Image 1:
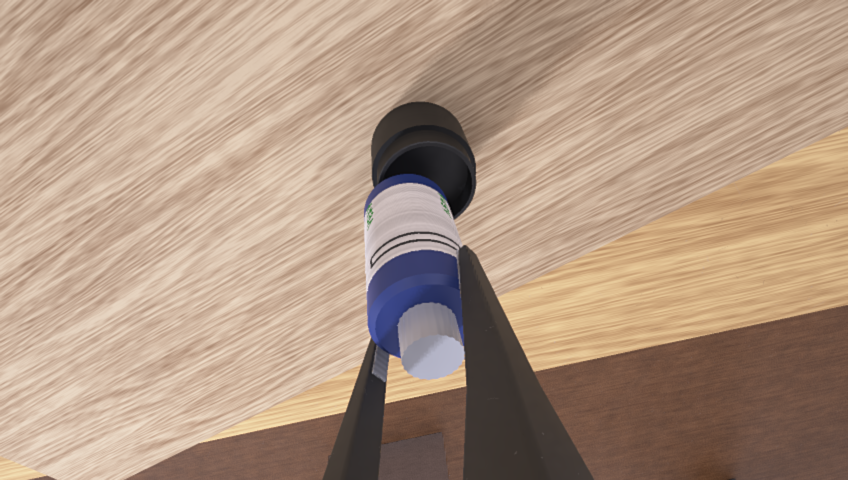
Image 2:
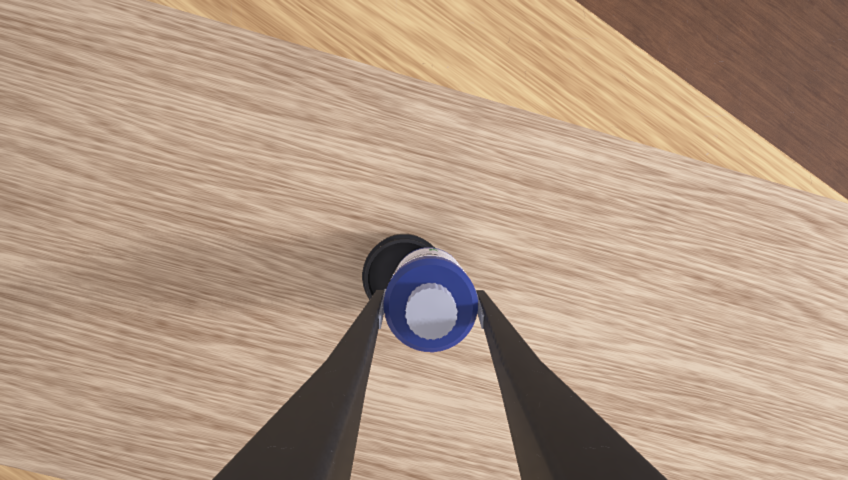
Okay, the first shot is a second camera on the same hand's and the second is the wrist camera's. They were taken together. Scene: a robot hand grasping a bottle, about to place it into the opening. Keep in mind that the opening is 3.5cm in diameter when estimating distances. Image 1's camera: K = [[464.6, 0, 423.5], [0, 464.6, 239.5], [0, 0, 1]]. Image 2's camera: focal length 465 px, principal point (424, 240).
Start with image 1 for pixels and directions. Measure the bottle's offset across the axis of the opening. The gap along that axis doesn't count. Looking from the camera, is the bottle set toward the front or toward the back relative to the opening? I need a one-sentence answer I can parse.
It is set toward the back.
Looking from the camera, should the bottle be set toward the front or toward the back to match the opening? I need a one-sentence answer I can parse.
It should be set toward the front.
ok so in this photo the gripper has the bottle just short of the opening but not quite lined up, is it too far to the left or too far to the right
too far to the left
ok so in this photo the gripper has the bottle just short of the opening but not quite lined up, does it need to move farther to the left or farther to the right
farther to the right
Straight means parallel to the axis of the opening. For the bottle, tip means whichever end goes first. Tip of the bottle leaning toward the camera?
No
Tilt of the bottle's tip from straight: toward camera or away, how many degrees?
Away, 2°
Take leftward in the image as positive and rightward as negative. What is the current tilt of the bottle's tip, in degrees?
2°
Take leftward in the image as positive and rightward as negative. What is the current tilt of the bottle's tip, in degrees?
2°
